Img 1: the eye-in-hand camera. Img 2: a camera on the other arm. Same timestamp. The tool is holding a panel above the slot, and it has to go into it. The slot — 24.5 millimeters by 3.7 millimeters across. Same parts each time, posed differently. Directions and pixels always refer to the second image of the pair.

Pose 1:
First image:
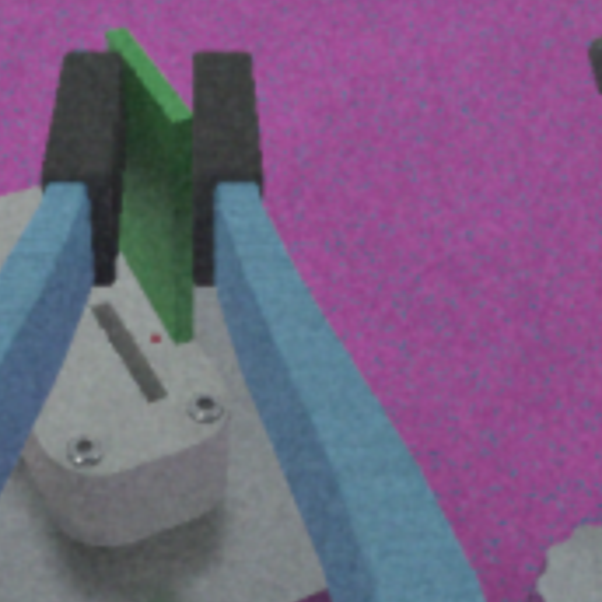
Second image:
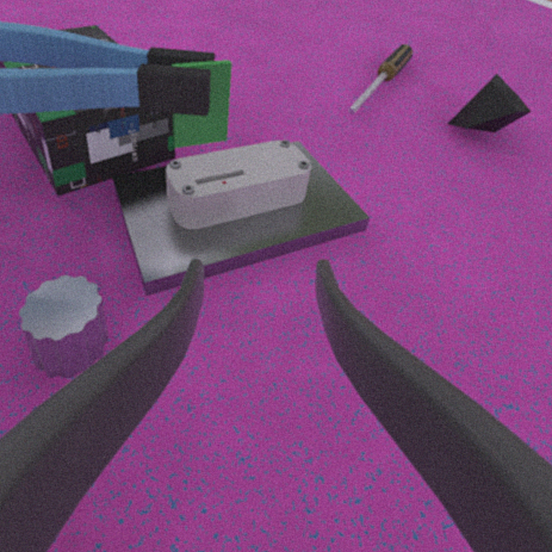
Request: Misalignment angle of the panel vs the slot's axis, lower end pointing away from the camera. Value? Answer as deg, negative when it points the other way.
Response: 0.3
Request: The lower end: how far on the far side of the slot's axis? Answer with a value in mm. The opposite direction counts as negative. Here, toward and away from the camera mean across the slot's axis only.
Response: -4
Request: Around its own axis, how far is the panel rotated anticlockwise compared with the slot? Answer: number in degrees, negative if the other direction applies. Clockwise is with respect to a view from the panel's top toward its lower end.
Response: -3.0

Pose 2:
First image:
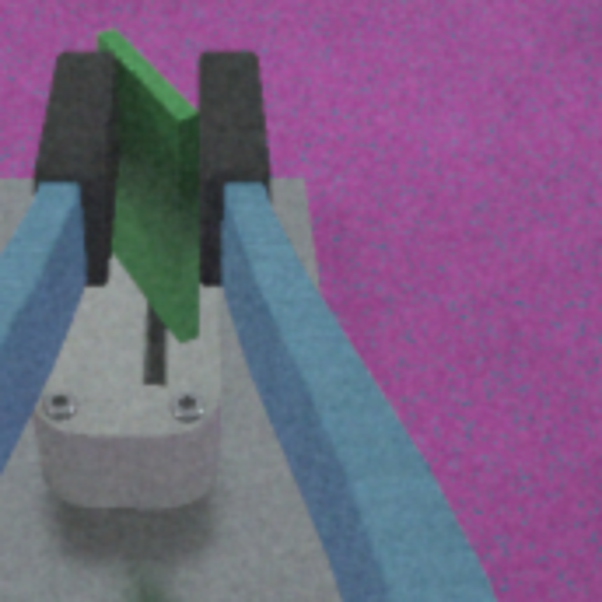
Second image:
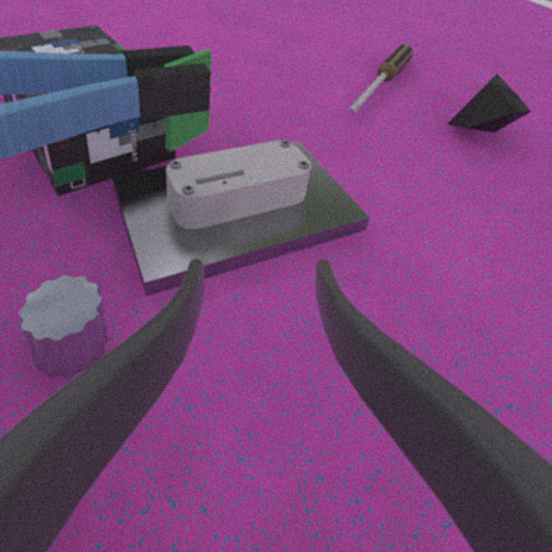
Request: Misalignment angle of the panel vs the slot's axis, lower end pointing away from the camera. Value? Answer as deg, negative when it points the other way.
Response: 0.0
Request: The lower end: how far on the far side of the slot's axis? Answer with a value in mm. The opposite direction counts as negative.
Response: -6
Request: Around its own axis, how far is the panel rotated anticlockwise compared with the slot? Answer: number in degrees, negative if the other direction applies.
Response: 28.4

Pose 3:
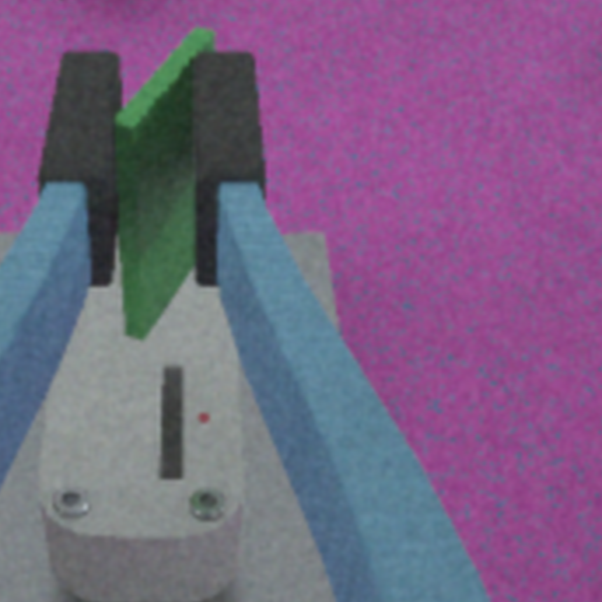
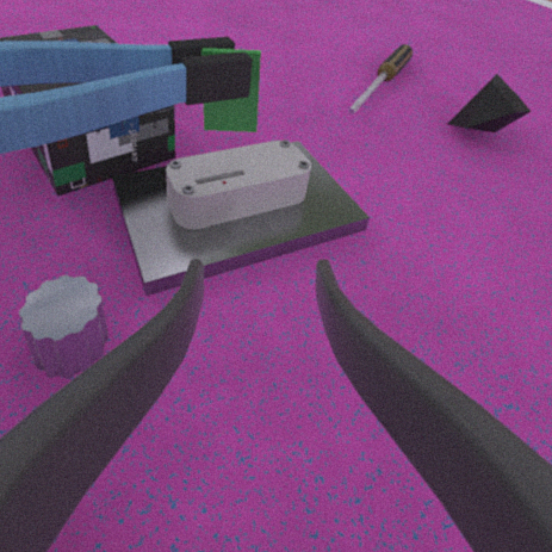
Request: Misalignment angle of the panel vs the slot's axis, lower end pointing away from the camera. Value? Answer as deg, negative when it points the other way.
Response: 0.7
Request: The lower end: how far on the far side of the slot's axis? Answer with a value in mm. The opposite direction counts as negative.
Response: 1
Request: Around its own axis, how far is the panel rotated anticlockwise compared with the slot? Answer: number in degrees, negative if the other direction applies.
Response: -25.3
